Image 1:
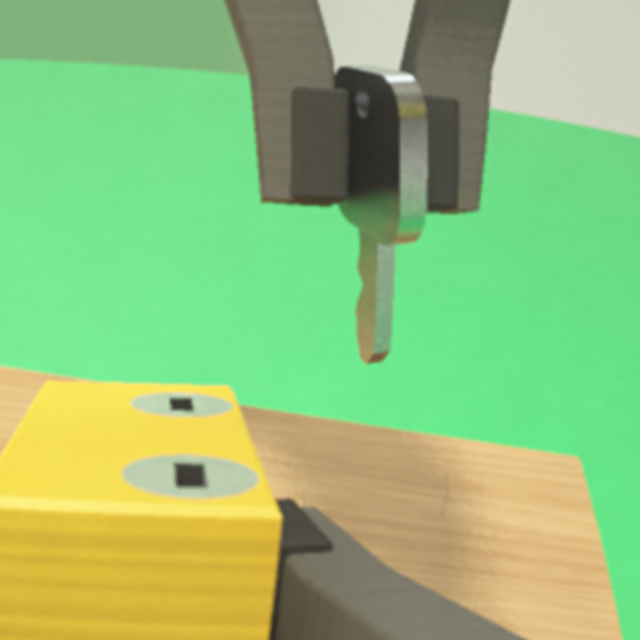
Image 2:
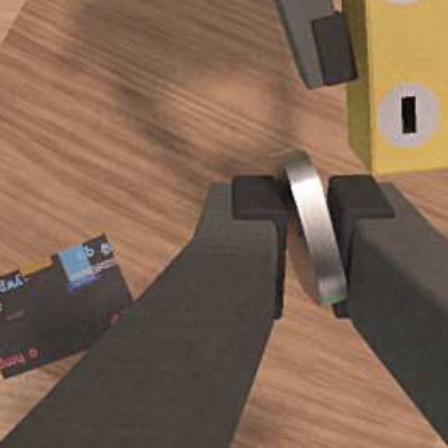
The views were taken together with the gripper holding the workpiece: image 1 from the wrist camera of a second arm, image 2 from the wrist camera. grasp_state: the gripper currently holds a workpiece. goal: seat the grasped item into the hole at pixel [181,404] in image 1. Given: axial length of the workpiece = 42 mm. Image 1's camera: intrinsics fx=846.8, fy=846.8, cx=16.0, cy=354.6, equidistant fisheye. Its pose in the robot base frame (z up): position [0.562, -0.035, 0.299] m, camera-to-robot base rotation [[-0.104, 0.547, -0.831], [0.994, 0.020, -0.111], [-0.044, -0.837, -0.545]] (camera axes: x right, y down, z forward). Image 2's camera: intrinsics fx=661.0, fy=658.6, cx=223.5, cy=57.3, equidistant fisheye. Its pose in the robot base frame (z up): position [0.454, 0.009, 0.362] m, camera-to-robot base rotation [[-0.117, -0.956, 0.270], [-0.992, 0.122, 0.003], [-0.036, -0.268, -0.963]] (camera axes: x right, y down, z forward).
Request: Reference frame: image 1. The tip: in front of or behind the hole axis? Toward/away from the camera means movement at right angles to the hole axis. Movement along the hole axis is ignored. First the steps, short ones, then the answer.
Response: Image 1: tip at [371, 360], hole at [181, 404]
Image 2: tip at [272, 206], hole at [408, 115]
Let g be the gap along the axis, d the offset away from image 1's camera, and s the offset to the right in image 1
s ≈ 26.1 mm
In image 1 it looks 7.5 mm out along the axis: 0.97 g + 0.23 d - 0.03 s = 7.5
In image 2 it looks 30.0 mm across the axis (down is positive): 0.86 d + 0.5 s = 30.0
Solving: g = 3.9 mm, d = 19.7 mm
=> Behind
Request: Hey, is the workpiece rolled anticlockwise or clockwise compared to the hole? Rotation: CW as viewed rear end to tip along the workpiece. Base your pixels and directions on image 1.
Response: Anticlockwise
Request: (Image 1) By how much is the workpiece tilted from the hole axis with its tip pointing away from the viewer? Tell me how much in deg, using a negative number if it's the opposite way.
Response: 15
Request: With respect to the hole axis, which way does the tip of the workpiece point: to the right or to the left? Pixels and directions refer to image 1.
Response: Right
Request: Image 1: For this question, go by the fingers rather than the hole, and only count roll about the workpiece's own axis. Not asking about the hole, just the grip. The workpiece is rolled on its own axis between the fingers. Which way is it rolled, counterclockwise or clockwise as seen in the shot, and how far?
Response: Counterclockwise, 16°
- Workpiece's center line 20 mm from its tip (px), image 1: [375, 229]
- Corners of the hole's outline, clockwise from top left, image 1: [169, 397], [192, 397], [194, 412], [170, 411]
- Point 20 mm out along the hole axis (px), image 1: [186, 249]
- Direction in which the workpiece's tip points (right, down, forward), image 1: [0.12, 0.91, 0.40]
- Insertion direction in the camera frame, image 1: [0.00, 0.98, 0.18]
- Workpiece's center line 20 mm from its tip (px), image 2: [290, 216]
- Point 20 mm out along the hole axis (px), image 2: [441, 138]
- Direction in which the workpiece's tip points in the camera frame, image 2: [-0.08, 0.13, 0.99]
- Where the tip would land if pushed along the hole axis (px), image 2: [270, 199]
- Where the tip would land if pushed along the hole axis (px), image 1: [369, 385]
